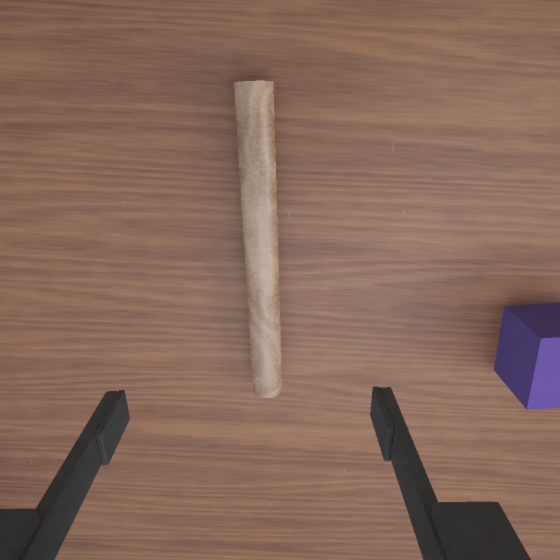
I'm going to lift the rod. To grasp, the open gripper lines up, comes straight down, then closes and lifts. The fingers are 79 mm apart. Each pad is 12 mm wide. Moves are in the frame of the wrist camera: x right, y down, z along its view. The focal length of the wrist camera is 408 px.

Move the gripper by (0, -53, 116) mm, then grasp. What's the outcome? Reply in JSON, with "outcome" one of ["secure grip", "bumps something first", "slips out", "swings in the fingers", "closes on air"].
{"outcome": "secure grip"}
